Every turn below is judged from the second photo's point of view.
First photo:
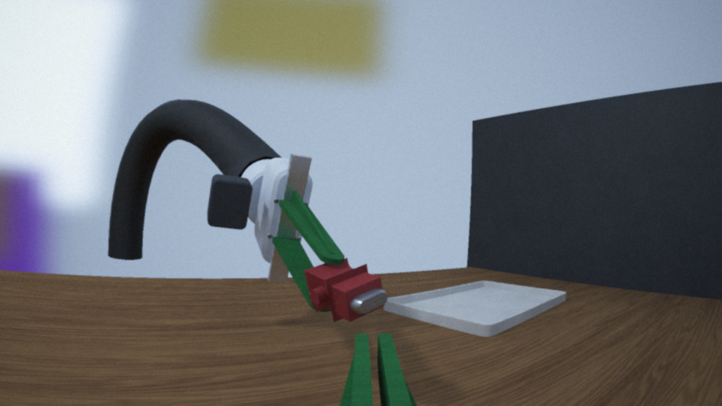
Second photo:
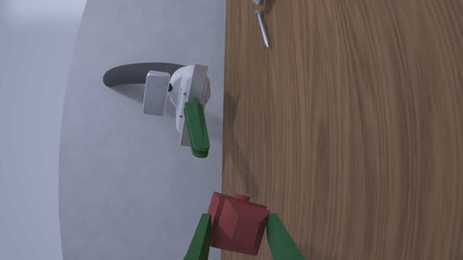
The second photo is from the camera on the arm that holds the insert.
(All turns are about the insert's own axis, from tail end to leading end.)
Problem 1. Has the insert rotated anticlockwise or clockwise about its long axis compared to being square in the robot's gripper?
Clockwise
